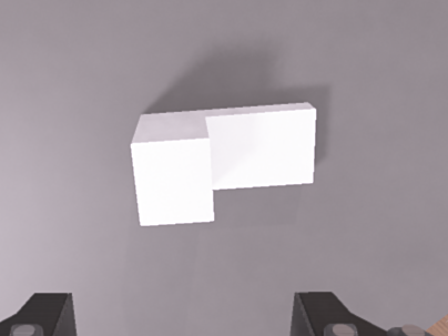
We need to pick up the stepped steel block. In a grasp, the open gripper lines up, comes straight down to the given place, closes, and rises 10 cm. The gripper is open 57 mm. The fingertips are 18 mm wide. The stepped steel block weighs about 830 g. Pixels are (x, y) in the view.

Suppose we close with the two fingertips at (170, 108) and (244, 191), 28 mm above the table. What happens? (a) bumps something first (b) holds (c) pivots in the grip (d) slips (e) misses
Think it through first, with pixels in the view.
Way in: clear.
The fingers overlap it by 25 mm from their tips.
They meet a corner or a slope.
That's too steep for friction to hold.
Answer: d
